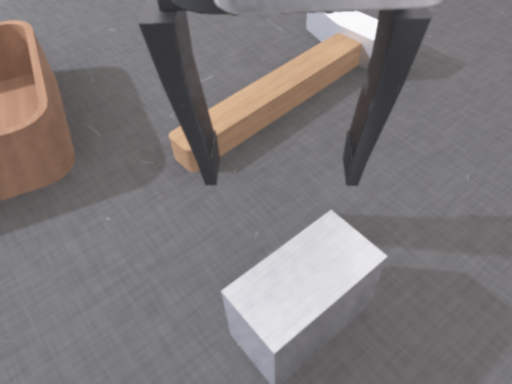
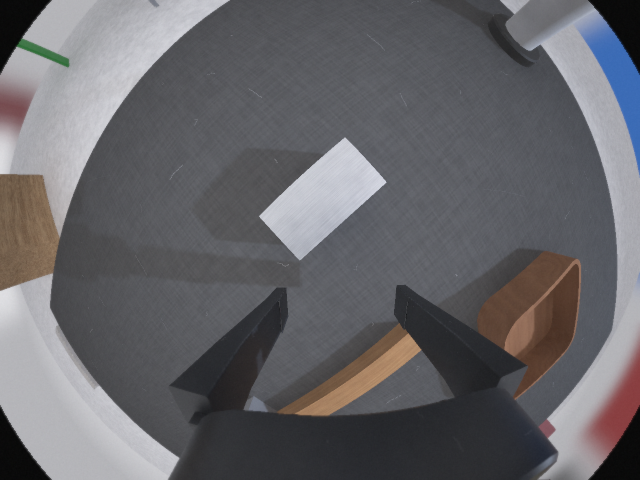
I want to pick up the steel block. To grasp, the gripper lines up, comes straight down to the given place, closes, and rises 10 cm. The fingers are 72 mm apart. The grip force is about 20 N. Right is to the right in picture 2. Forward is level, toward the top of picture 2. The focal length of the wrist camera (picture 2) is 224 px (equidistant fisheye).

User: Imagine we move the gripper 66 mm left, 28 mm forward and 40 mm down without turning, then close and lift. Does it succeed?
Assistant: No
